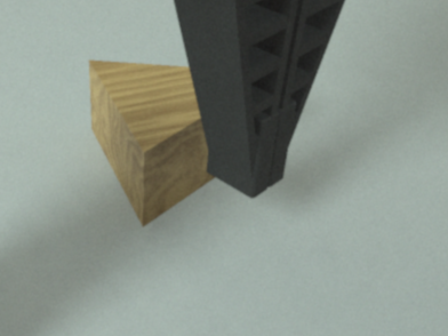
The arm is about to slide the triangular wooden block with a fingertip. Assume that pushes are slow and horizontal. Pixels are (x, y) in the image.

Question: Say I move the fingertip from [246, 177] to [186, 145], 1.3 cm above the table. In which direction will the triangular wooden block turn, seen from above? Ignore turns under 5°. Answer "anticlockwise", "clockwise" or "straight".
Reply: straight
